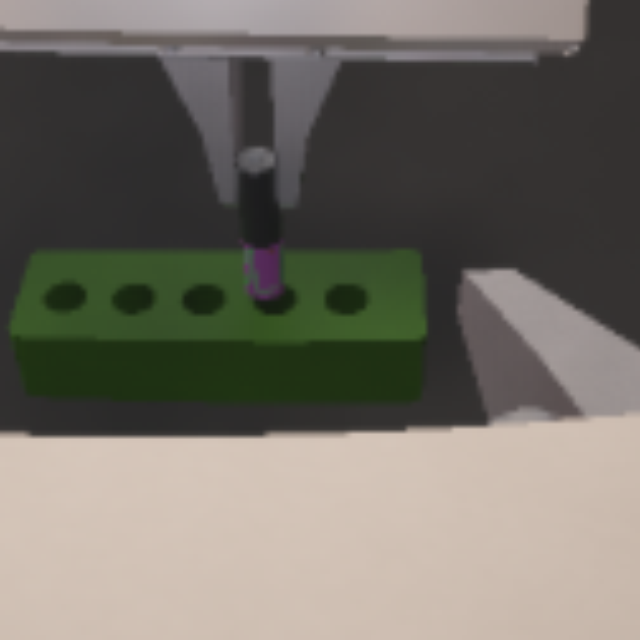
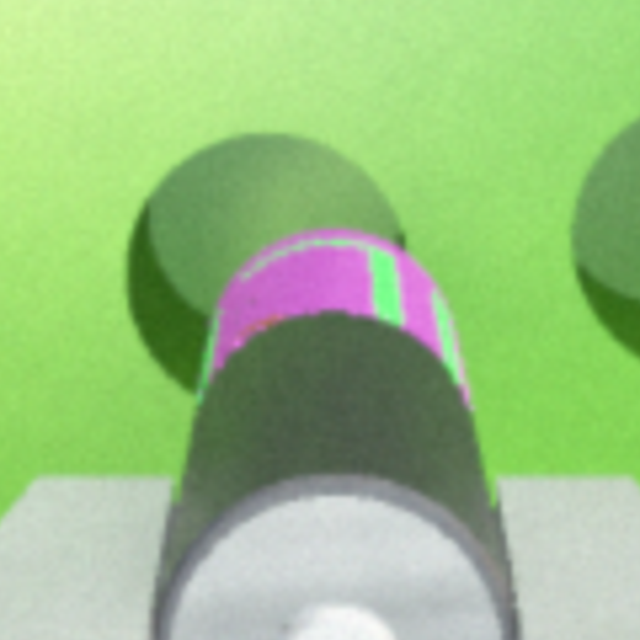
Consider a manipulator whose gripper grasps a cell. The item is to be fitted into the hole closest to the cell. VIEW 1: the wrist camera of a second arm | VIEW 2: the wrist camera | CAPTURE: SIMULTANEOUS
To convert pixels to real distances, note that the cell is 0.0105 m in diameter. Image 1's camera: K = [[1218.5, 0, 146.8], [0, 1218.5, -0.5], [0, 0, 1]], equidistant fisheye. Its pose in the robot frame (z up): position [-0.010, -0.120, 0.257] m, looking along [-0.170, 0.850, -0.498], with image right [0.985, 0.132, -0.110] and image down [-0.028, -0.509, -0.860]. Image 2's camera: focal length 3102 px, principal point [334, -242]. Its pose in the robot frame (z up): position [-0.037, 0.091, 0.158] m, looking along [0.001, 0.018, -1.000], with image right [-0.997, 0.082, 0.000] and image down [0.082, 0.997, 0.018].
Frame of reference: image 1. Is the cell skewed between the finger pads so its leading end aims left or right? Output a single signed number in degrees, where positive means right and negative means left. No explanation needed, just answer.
0
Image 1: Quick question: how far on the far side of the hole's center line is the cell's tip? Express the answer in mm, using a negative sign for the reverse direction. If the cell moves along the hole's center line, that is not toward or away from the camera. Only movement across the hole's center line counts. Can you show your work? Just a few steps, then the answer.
Leading end at [265, 286], hole at [275, 299]
Gap along the axis ≈ 2.0 mm
Pushed straight in, it lands at [266, 291]
Its miss has a component of 8.6 px farther from the camera
Scale that way ≈ 2.56 px/mm
Offset = 8.6 / 2.56 = 3.4 mm
So: +3.4
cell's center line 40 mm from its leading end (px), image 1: [256, 172]
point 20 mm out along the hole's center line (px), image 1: [271, 244]
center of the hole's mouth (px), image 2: [266, 274]
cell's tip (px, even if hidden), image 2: [332, 351]
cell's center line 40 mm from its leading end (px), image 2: [335, 622]
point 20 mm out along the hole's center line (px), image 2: [254, 375]
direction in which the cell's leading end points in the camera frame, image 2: [0.00, -0.01, 1.00]
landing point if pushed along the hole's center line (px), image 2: [332, 342]
